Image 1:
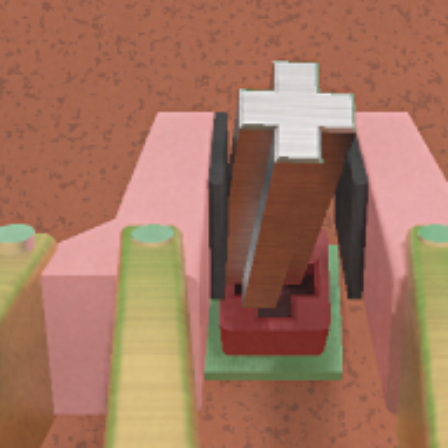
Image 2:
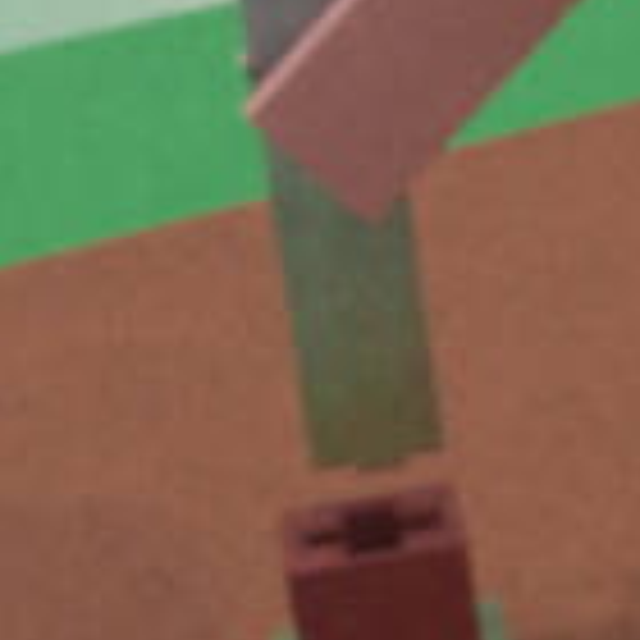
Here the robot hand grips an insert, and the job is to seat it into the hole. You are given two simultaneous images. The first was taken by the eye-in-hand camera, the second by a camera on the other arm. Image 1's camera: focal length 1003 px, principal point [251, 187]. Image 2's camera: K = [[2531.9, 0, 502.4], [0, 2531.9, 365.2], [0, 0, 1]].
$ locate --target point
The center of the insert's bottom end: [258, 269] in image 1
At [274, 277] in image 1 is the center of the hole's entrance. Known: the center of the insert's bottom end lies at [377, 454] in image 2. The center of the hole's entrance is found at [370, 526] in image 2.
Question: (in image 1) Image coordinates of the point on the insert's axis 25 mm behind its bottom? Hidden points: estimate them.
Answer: [271, 217]

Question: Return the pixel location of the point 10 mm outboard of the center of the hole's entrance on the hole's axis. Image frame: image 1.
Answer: [275, 258]

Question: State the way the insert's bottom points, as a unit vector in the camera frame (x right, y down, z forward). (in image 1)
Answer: [-0.08, 0.42, 0.90]

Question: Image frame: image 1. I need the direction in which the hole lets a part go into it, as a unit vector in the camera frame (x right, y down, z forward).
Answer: [0.00, 0.43, 0.90]

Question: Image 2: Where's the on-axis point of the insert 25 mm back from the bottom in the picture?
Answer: [346, 248]

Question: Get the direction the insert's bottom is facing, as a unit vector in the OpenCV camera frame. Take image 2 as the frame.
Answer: [0.13, 0.96, 0.23]

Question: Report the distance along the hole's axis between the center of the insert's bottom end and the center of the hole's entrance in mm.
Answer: 10.1 mm

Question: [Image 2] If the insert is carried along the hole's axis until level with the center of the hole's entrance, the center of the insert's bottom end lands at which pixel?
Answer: [390, 533]

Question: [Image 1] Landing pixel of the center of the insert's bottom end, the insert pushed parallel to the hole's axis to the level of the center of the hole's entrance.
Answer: [258, 287]

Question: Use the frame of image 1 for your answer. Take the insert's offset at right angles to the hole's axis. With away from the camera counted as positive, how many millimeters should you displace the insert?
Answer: 2.3 mm

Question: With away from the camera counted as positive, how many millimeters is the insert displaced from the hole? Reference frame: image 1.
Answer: -2.3 mm

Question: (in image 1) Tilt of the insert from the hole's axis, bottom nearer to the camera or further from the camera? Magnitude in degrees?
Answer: 0 degrees

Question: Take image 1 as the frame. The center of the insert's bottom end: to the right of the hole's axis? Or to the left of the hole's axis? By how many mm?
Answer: left, 3.2 mm

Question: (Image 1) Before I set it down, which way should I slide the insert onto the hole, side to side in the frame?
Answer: Right
